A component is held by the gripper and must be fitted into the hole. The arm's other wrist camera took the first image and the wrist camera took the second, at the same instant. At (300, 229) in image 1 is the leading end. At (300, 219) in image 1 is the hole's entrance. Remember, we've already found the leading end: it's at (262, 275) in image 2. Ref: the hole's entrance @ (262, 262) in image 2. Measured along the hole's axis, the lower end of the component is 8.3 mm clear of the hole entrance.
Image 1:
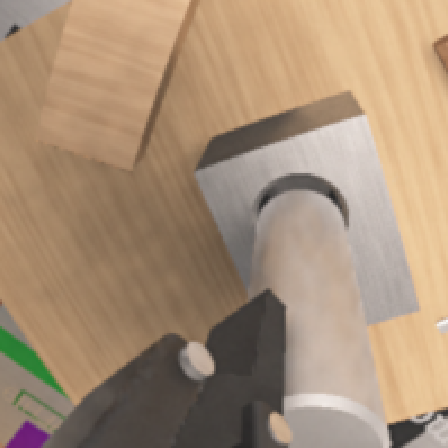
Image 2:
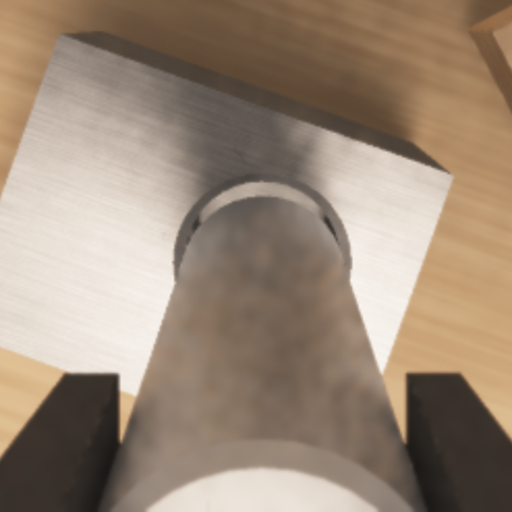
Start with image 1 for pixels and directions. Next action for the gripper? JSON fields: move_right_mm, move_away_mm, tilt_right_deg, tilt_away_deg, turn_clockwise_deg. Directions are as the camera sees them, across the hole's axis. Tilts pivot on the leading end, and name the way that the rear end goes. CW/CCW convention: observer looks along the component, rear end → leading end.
{"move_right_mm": 0.1, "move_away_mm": 0.1, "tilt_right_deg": 0, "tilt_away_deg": 0, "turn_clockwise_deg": 0}
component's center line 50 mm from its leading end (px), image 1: (304, 316)
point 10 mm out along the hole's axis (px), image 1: (300, 232)
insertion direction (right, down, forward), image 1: [0.00, -0.54, 0.84]
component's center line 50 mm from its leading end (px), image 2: (262, 391)
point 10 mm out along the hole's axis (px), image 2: (262, 277)
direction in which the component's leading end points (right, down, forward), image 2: [0.00, -0.01, 1.00]
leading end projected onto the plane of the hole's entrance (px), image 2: (262, 262)
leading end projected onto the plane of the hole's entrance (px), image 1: (299, 219)
